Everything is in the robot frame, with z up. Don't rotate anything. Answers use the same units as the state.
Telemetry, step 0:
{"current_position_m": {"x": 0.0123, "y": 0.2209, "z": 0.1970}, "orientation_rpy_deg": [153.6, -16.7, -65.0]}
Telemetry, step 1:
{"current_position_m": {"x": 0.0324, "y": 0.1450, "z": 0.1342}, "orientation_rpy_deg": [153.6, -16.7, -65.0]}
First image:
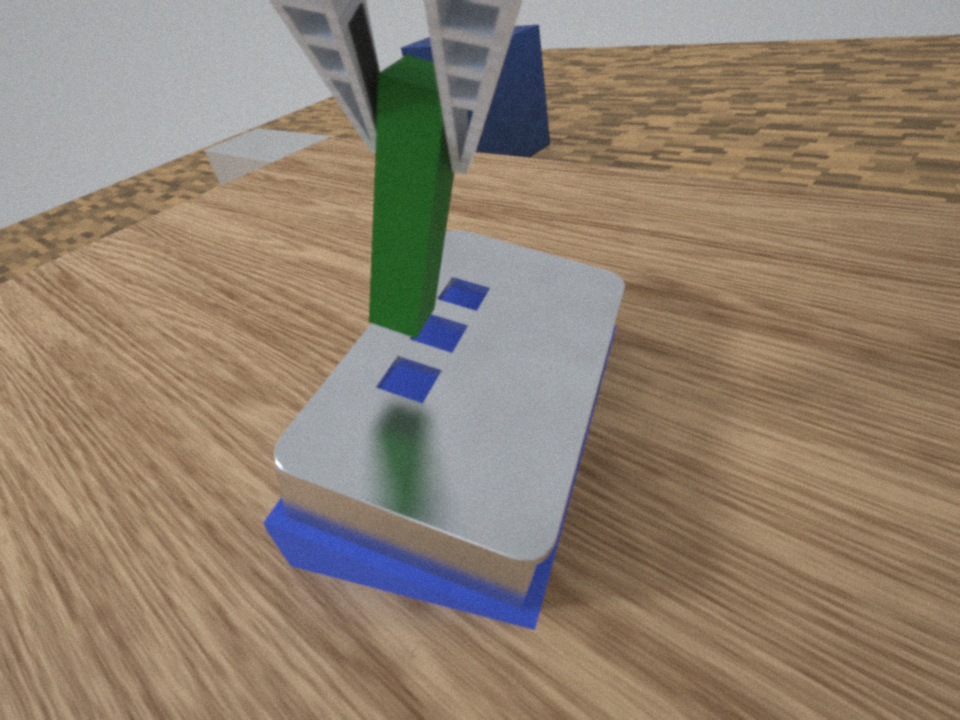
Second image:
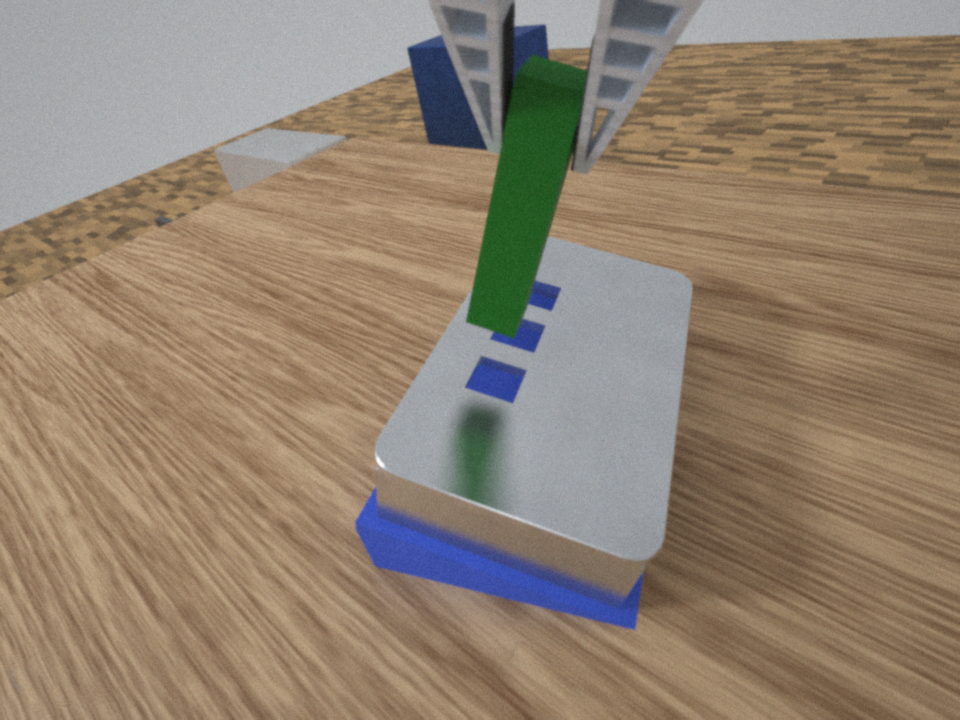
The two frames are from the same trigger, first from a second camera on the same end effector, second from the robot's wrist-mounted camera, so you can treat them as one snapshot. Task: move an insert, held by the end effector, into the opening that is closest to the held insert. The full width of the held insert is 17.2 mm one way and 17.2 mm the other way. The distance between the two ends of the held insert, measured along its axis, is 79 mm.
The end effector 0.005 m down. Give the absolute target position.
{"x": 0.0324, "y": 0.1450, "z": 0.1292}
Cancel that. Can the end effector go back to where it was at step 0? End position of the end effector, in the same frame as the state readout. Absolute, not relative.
{"x": 0.0123, "y": 0.2209, "z": 0.1970}
